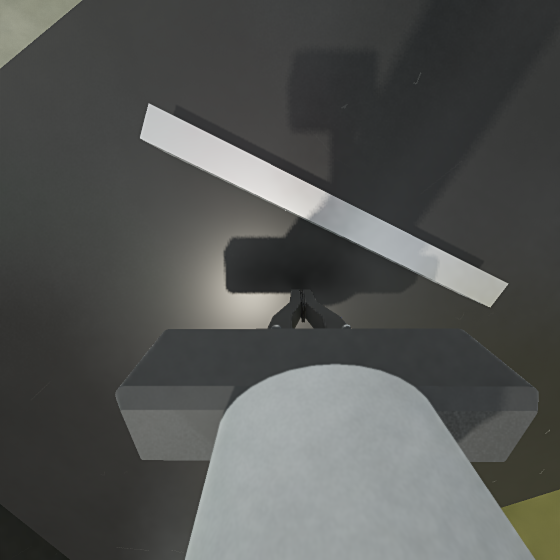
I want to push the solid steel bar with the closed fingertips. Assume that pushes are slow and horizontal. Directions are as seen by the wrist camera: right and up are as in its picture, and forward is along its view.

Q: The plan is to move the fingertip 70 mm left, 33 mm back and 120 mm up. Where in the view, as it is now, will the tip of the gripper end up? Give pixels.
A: (190, 103)

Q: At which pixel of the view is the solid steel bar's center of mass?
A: (333, 216)

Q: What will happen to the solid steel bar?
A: It slides, and turns clockwise by about 15° (seen from above).
